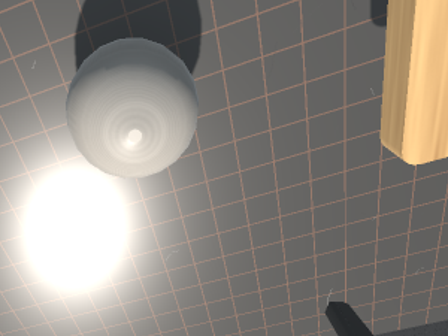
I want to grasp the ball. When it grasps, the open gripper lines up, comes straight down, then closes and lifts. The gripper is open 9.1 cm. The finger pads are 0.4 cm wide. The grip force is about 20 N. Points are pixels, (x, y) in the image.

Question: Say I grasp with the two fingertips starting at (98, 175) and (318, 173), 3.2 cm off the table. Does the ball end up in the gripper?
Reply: No
